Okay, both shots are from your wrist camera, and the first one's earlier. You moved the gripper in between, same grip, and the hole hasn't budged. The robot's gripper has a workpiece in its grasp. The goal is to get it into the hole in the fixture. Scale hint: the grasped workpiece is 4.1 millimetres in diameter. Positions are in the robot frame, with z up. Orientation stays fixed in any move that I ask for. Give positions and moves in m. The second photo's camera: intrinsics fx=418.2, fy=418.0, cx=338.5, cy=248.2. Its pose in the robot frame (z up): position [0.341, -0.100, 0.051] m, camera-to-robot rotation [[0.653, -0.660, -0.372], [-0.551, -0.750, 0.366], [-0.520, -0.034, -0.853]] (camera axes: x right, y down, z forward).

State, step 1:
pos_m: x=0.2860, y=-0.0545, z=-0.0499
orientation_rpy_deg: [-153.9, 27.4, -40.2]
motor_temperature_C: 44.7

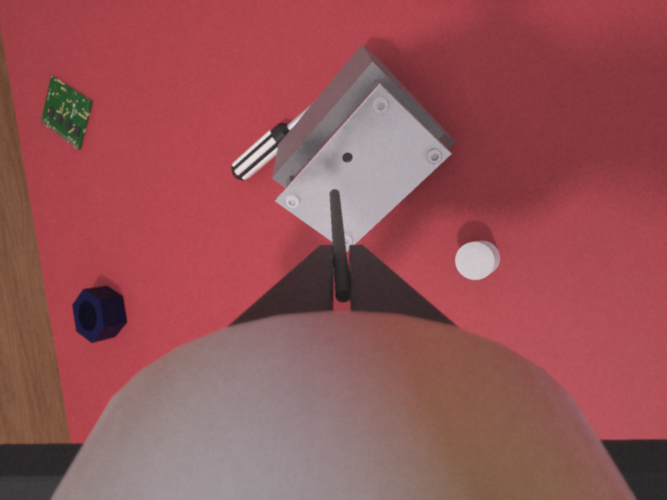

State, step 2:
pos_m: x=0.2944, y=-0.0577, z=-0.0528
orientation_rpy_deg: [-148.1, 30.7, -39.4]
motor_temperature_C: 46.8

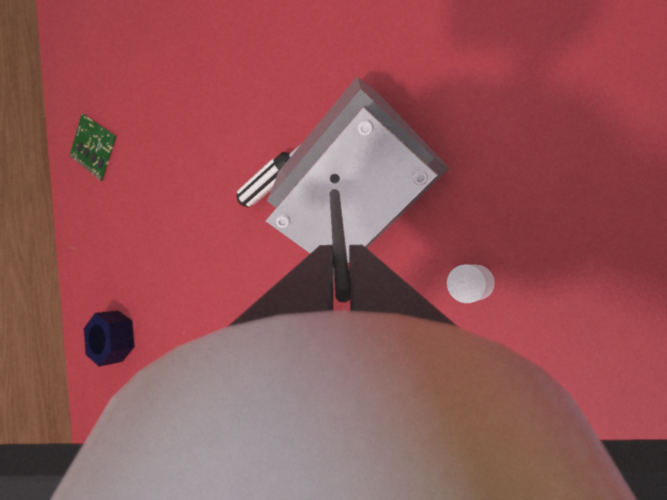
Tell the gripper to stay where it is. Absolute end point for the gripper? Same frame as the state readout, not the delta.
x=0.2944, y=-0.0577, z=-0.0528

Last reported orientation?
[-148.1, 30.7, -39.4]

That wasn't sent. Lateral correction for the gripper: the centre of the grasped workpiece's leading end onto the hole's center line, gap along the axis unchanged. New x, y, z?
x=0.2957, y=-0.0568, z=-0.0520

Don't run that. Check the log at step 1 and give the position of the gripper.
x=0.2860, y=-0.0545, z=-0.0499
